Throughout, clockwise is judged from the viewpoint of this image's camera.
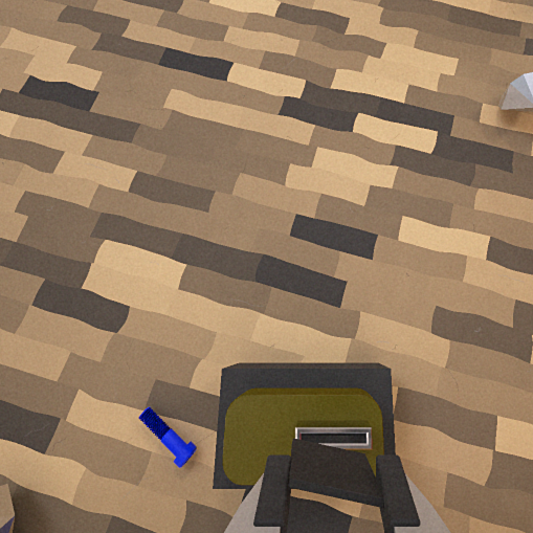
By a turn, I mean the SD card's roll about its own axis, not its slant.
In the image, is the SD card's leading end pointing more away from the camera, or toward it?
away
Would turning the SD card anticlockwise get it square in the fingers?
yes
